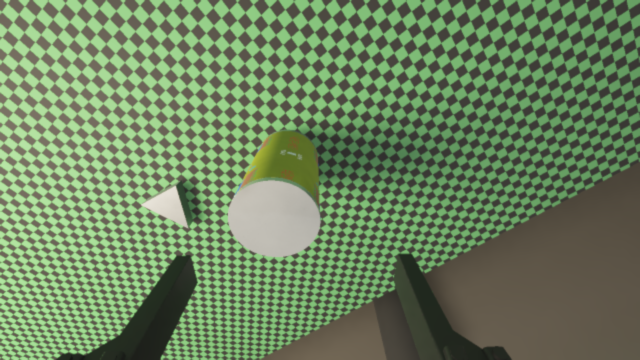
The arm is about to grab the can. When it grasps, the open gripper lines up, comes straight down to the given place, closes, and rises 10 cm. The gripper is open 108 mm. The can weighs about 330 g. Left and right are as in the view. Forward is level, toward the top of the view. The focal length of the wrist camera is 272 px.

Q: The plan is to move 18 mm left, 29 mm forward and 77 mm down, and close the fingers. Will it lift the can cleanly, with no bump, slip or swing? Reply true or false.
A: false
